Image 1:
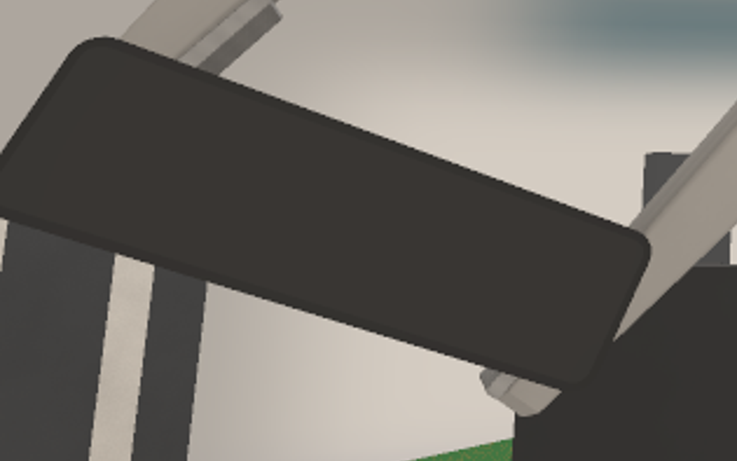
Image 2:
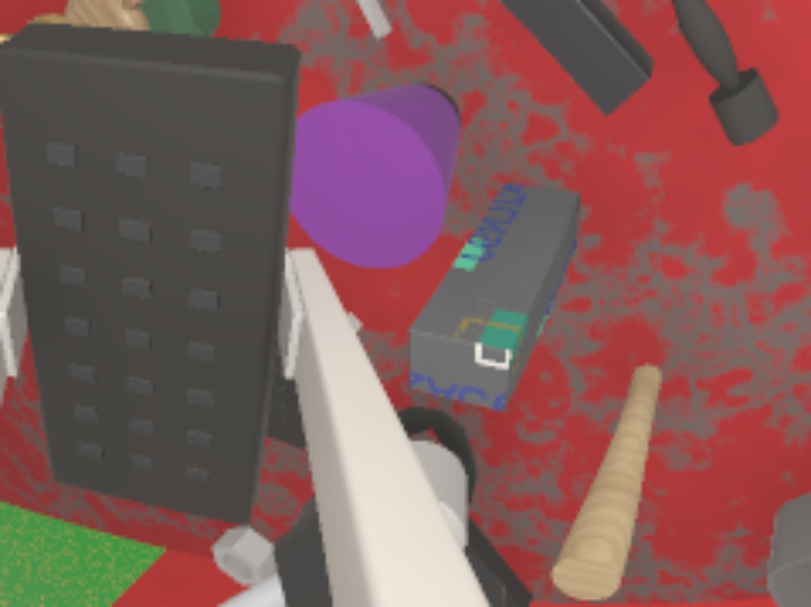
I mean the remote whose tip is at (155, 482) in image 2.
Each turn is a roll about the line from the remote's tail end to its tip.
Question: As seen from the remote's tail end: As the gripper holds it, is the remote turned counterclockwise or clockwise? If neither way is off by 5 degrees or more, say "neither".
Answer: Clockwise
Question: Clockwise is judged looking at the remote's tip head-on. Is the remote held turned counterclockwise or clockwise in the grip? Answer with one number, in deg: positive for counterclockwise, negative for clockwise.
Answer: +17
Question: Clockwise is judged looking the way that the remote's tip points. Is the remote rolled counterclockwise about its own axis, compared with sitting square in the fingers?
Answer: No
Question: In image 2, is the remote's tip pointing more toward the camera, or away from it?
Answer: Away
